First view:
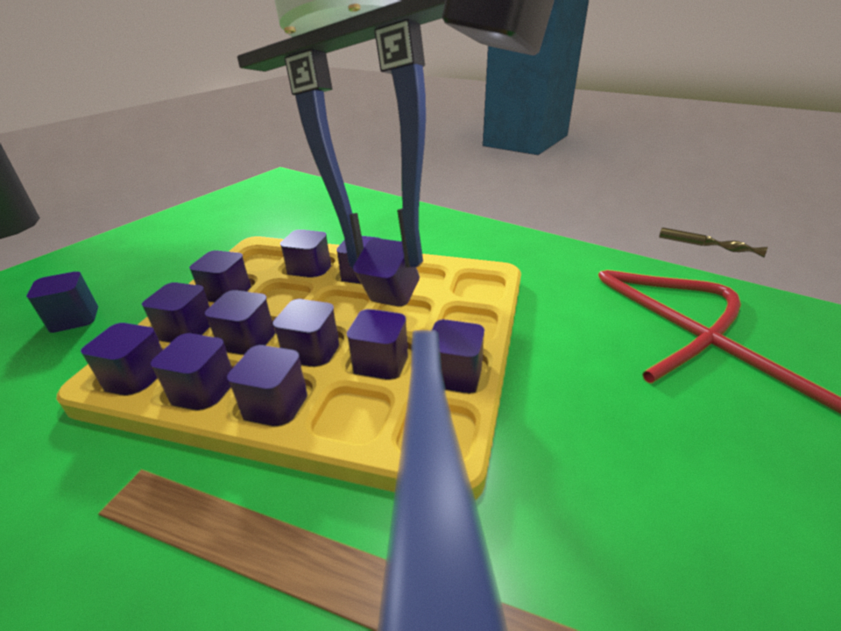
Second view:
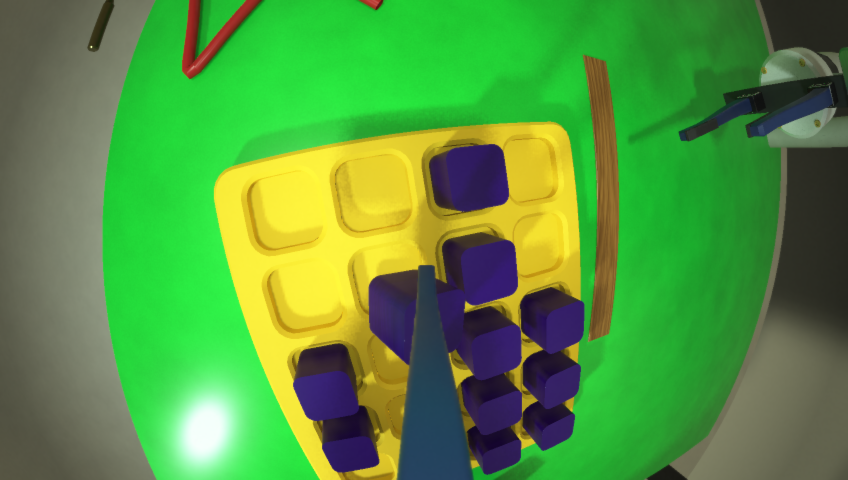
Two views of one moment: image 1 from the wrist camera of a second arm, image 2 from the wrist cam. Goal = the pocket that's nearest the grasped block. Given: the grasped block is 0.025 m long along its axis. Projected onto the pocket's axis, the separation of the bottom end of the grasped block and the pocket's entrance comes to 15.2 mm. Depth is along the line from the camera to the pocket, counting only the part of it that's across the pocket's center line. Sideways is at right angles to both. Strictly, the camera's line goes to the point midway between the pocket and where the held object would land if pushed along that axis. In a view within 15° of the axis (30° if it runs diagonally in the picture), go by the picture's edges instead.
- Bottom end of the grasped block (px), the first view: (394, 287)
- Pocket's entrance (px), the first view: (401, 310)
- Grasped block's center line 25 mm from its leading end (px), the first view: (381, 257)
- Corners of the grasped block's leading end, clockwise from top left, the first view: (384, 267), (422, 273), (405, 308), (366, 300)
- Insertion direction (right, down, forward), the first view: [0.02, 0.81, 0.59]
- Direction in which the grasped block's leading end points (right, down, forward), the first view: [0.23, 0.57, 0.79]
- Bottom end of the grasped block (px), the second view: (397, 302)
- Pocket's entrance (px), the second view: (390, 282)
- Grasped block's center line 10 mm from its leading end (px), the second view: (411, 311)
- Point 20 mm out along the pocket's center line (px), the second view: (398, 297)
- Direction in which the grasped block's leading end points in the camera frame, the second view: [-0.58, -0.19, 0.79]
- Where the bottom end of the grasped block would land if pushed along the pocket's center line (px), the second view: (391, 290)
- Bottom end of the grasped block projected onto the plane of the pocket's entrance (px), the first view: (396, 309)
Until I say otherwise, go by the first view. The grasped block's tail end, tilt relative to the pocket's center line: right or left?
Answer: Left
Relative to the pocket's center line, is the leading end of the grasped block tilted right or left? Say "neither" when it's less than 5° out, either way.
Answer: Right
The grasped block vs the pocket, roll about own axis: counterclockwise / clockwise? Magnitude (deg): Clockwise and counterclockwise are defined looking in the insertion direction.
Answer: Clockwise, 10°
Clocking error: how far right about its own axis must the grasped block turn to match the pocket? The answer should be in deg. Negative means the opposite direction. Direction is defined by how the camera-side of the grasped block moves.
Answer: 10
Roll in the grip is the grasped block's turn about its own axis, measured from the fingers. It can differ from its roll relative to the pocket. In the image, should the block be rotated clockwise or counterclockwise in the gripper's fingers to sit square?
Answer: counterclockwise
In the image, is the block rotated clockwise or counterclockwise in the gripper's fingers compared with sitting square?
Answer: clockwise
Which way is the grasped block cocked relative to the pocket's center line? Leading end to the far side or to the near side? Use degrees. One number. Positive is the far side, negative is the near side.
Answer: 17
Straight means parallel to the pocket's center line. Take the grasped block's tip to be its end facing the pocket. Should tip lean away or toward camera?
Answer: toward
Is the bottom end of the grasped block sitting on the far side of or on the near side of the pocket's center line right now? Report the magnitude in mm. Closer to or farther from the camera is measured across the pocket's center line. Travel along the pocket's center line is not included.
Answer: Far side, 2 mm
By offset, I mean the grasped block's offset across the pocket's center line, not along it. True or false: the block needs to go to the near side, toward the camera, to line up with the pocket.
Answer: True
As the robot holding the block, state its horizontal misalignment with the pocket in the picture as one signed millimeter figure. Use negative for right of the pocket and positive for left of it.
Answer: +3 mm
